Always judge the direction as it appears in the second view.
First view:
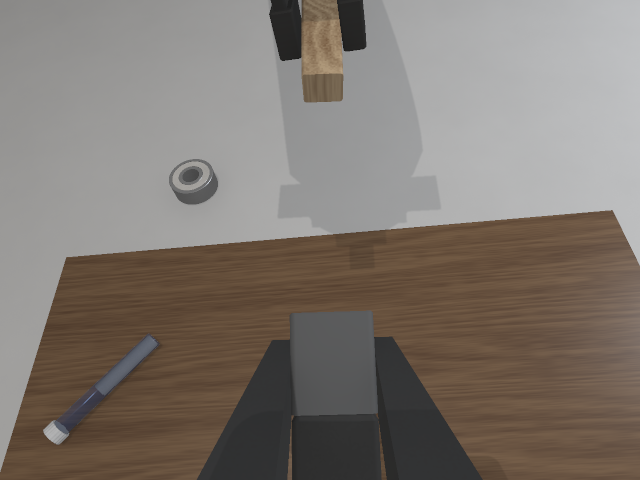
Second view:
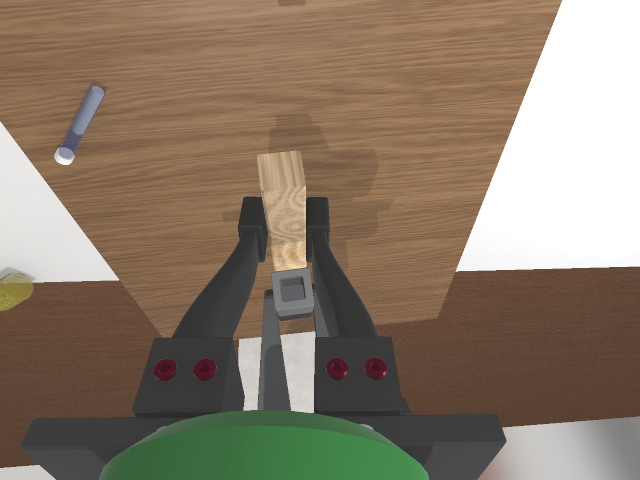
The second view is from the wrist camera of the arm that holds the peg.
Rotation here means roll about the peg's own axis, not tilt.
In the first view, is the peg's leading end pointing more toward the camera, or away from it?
toward
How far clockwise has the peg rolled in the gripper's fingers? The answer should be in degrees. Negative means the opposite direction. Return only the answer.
-8
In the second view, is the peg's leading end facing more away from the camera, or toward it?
away
